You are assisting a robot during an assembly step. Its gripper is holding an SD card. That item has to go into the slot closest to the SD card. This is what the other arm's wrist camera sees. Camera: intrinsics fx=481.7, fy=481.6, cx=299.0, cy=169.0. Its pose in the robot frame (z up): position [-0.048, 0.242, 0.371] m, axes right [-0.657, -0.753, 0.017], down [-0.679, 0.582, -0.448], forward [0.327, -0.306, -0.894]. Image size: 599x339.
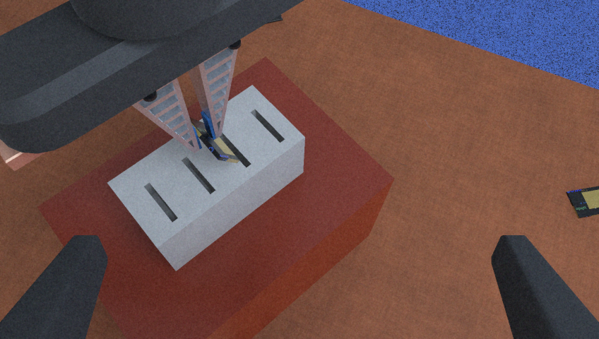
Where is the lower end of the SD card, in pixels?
x=223, y=144
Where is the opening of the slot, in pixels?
x=233, y=149
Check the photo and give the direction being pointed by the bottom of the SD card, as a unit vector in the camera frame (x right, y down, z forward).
[0.13, 0.03, 0.99]
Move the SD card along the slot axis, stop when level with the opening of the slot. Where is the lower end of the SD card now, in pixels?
x=225, y=155
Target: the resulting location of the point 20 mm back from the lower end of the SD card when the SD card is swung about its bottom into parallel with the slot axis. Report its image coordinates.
x=217, y=122
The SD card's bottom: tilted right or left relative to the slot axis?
Right
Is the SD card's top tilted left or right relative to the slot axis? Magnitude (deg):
14° left
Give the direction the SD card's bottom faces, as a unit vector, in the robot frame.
[0.22, -0.38, -0.90]
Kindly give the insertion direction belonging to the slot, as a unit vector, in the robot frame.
[0.00, 0.00, -1.00]
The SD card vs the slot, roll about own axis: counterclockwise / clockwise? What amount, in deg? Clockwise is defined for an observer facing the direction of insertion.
1° clockwise
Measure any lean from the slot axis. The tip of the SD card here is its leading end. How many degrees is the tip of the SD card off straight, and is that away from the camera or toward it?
22°, away from the camera
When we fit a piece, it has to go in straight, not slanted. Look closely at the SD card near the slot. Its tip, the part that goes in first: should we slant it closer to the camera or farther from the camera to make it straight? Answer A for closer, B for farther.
A
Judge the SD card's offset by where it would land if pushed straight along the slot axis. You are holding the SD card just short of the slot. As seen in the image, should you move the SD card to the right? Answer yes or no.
Yes
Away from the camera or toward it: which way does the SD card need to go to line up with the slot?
away
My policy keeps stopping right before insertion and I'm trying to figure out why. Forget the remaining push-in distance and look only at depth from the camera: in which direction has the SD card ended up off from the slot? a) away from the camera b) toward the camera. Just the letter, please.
b
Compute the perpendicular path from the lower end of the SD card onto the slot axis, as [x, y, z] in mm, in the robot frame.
[0.0, -5.2, 0.0]
